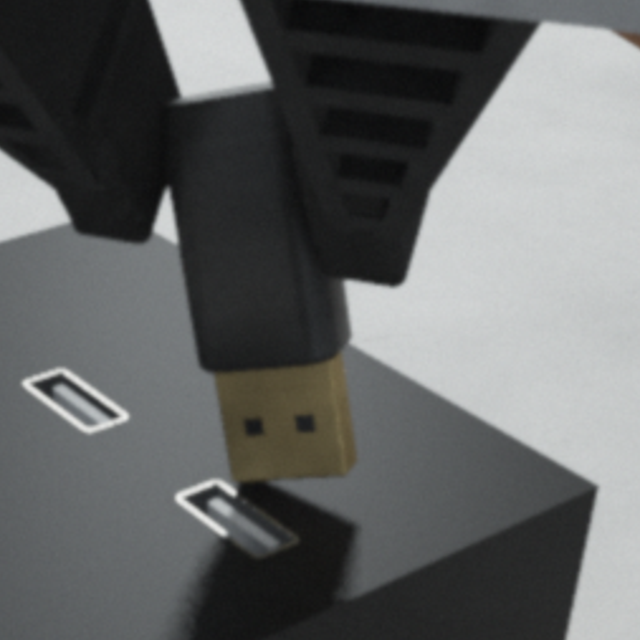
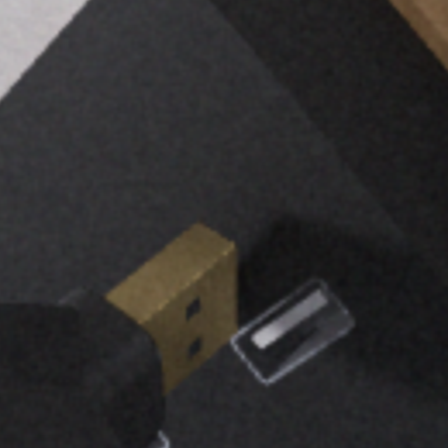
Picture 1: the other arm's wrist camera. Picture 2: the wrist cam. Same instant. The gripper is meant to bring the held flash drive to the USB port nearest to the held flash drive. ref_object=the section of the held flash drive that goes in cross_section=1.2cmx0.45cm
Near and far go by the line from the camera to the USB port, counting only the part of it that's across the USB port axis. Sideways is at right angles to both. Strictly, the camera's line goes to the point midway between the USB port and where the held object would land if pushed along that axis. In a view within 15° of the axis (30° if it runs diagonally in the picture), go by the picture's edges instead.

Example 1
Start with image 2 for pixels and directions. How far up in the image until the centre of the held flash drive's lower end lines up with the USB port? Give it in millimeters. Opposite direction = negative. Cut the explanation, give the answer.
-7.9
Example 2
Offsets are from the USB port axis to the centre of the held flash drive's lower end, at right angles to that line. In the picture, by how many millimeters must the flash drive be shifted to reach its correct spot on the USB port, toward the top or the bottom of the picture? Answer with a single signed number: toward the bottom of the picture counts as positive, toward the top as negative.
+7.9 mm
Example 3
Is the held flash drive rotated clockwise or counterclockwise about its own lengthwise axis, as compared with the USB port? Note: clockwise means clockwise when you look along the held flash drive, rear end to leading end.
counterclockwise
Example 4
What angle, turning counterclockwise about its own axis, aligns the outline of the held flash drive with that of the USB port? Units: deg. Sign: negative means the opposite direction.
-33.1
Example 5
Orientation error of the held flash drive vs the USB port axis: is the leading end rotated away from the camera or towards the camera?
towards
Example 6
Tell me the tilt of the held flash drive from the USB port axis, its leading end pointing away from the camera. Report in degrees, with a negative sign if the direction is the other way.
-19.6
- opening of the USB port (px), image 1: [236, 518]
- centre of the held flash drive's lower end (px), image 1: [294, 472]
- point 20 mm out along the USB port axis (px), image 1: [247, 337]
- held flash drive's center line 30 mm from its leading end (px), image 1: [247, 172]
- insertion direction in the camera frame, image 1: [0.00, 0.83, 0.56]
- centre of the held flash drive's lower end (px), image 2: [219, 277]
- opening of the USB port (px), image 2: [290, 332]
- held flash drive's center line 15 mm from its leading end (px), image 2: [98, 378]
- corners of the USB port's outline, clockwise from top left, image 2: [232, 340], [317, 278], [353, 322], [265, 381]
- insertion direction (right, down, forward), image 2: [0.63, -0.40, 0.66]
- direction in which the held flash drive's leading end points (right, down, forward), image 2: [0.75, -0.54, 0.38]
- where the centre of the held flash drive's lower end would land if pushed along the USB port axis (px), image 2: [231, 267]
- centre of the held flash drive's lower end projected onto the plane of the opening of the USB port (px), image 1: [293, 490]
